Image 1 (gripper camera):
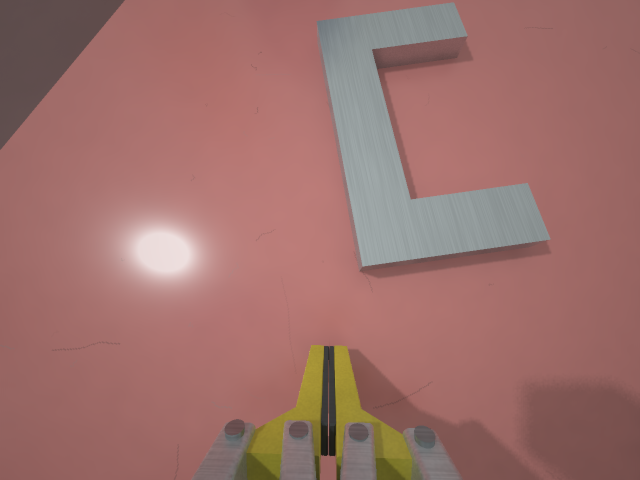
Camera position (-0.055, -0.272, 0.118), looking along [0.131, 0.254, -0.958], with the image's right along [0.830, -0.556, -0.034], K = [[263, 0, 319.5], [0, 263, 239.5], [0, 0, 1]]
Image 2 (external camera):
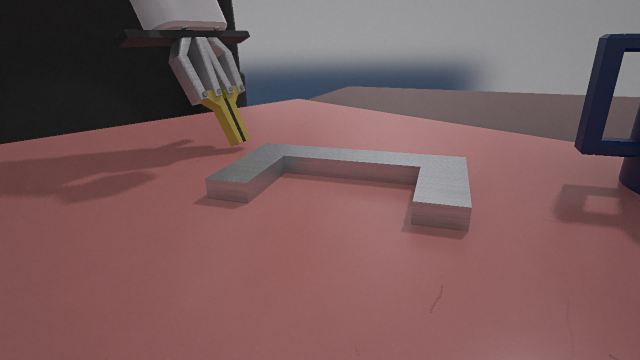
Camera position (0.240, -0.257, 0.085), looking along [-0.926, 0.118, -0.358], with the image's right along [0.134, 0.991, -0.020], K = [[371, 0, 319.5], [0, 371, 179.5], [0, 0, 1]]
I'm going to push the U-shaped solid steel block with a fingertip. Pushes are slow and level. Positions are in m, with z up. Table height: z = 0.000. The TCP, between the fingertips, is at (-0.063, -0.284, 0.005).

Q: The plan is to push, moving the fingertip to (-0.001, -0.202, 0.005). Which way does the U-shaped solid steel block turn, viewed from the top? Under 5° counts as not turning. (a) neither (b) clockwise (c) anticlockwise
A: a
